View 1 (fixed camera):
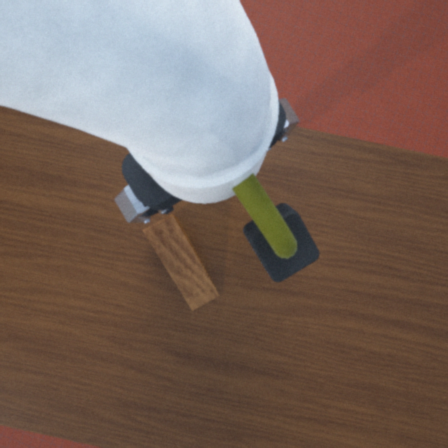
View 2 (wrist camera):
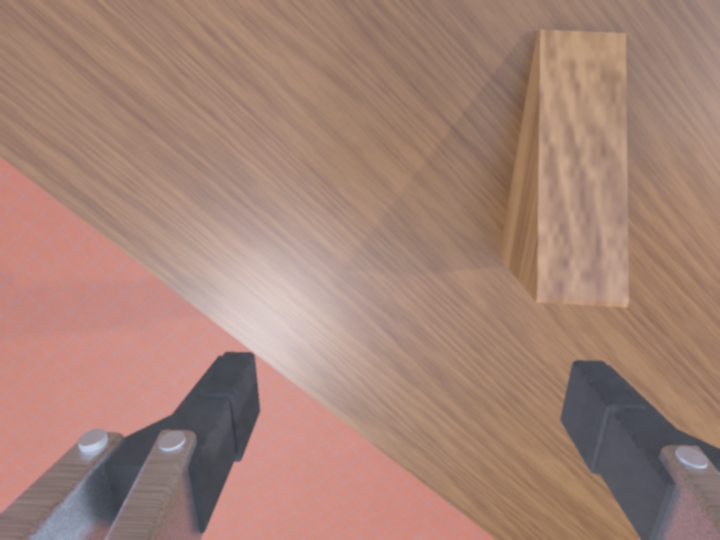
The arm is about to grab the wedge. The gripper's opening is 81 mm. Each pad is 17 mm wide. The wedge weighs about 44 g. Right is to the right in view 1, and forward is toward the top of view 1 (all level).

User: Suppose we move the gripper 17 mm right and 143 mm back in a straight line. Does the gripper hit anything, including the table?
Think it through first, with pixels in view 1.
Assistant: Path of the gripper's tip: (210, 175) to (230, 347)
Height above the table: 88 mm to 88 mm
Nothing is in the way.
Answer: No
